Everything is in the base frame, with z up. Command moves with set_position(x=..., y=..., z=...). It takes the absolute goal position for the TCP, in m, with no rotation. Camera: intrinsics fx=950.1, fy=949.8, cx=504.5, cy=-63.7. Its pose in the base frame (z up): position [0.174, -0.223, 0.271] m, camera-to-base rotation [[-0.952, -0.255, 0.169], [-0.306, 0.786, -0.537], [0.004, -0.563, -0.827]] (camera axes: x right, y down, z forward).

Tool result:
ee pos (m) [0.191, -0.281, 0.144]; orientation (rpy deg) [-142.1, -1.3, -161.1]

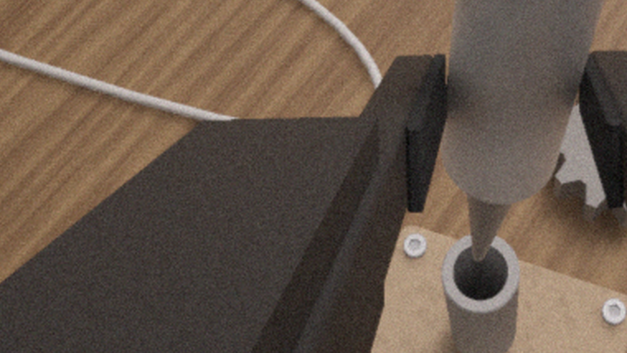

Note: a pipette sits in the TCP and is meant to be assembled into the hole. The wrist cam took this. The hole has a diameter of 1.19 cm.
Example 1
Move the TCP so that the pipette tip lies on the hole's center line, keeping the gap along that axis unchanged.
set_position(x=0.192, y=-0.283, z=0.144)
